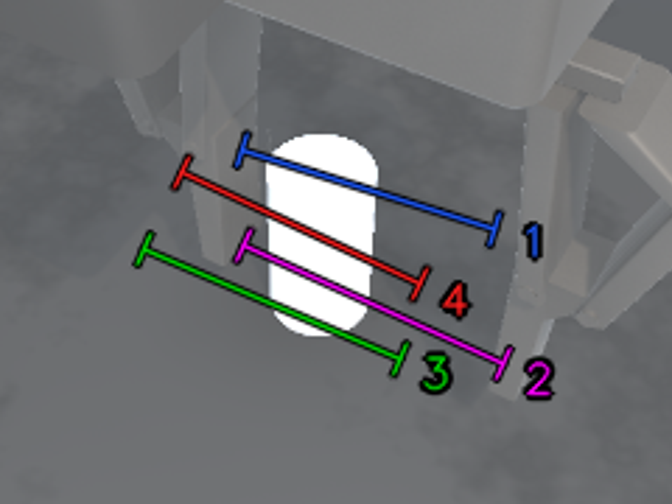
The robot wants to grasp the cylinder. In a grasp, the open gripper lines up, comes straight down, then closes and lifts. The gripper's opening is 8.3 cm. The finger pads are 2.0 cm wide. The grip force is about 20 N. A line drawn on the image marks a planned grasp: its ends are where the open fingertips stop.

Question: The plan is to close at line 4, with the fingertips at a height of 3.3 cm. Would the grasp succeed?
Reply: Yes.
